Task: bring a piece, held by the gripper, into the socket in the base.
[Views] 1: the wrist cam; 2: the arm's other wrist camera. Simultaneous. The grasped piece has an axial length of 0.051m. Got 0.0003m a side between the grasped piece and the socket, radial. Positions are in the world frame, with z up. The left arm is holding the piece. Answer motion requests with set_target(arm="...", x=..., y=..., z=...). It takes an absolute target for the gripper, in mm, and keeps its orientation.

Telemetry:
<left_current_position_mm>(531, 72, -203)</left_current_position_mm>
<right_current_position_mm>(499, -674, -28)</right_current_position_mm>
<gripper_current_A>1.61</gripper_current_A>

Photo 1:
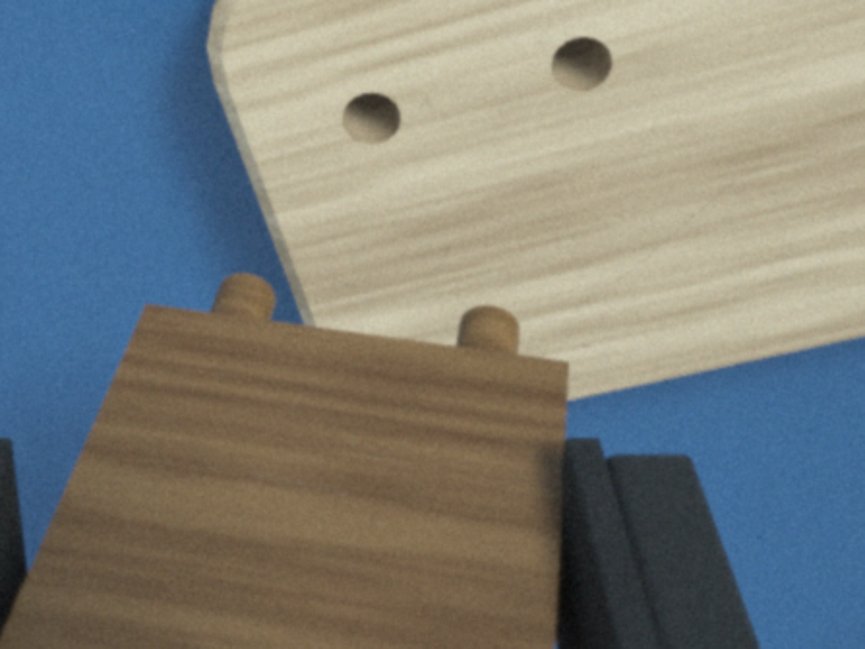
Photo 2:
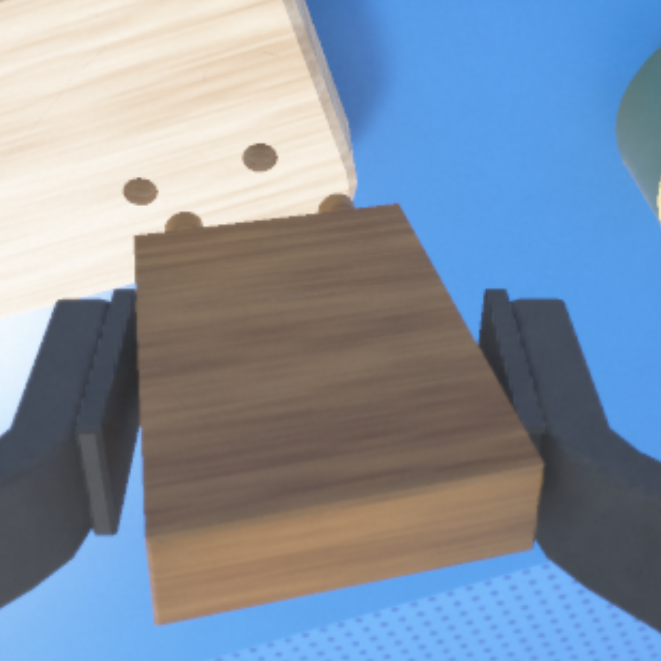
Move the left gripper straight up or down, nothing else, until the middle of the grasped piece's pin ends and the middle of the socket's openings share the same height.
set_target(arm="left", x=531, y=72, z=-225)

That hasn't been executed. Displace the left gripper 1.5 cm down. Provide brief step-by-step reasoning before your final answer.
Now at (531, 72, -203)
Move by (0, 0, -15)
x: 531 + 0 = 531
y: 72 + 0 = 72
z: -203 - 15 = -218
Final answer: set_target(arm="left", x=531, y=72, z=-218)
